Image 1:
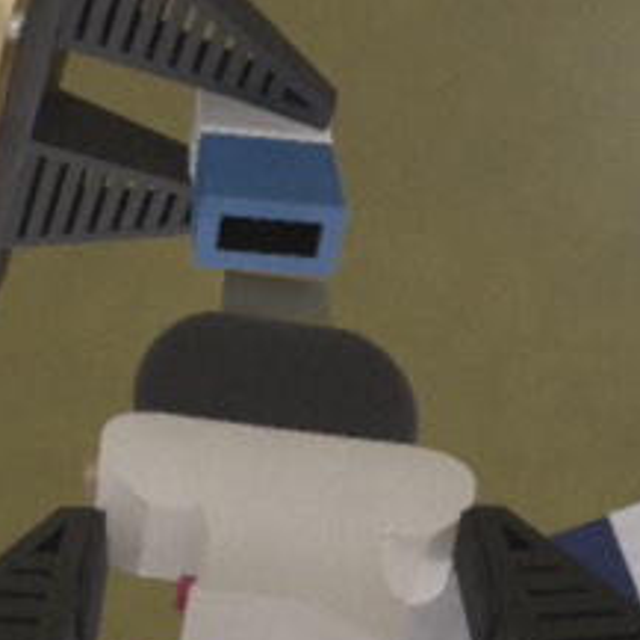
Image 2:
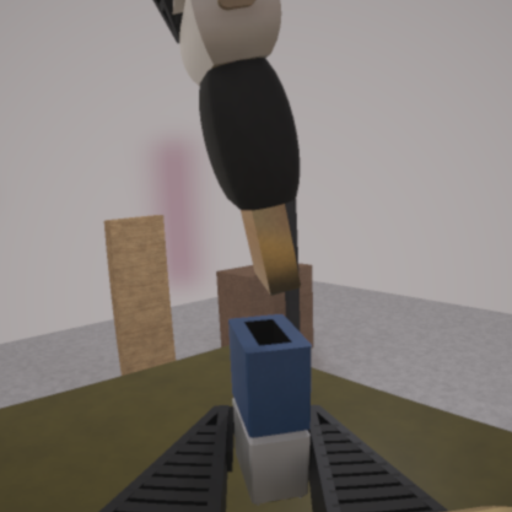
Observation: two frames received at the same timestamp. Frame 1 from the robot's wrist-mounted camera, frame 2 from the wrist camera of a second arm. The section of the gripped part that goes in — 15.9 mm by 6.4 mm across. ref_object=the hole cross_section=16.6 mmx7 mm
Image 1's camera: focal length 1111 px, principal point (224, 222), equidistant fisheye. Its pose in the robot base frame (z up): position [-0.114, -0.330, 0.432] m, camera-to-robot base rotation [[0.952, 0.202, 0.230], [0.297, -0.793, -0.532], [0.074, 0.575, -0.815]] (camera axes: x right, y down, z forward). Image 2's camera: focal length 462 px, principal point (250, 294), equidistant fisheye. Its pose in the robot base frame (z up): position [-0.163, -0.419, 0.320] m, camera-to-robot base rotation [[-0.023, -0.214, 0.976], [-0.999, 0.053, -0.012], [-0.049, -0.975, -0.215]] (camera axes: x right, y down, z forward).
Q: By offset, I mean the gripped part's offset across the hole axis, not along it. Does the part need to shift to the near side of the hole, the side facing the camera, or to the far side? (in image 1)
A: near

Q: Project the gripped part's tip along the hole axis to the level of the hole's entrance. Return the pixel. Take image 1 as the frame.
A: (266, 249)

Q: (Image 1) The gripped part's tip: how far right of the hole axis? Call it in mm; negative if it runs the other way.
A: -0.7

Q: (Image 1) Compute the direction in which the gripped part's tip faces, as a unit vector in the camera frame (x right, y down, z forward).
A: [0.02, -0.39, 0.92]

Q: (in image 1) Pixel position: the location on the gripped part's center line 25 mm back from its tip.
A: (275, 379)

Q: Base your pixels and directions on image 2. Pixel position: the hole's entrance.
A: (266, 331)

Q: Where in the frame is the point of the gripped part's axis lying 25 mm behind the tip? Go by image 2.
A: (251, 165)

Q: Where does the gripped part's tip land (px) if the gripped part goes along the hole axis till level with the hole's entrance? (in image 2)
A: (277, 330)

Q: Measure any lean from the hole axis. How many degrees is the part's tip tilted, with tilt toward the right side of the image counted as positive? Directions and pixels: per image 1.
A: 2°

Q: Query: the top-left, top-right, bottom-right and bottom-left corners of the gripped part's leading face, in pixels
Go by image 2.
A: (256, 274), (281, 267), (300, 287), (271, 295)

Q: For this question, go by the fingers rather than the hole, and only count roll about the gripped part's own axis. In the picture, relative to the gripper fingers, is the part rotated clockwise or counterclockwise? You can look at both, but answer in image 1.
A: It's rotated clockwise.

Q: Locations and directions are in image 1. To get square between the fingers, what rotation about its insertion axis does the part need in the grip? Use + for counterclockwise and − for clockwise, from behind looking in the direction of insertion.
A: 9°

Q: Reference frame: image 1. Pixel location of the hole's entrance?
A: (269, 236)

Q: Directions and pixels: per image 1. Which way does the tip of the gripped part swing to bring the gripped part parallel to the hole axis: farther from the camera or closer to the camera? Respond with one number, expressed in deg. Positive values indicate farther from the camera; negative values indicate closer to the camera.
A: -12

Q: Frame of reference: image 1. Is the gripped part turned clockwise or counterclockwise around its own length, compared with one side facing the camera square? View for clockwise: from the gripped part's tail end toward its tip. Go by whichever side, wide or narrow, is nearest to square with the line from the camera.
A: Clockwise

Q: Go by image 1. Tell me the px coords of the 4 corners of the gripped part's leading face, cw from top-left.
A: (224, 268), (323, 282), (316, 318), (219, 304)

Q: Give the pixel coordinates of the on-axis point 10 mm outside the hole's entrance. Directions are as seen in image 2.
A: (265, 286)

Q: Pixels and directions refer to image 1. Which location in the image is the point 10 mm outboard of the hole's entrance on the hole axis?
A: (273, 275)

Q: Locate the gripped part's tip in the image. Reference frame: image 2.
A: (276, 280)

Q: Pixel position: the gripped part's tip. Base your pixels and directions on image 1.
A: (271, 293)
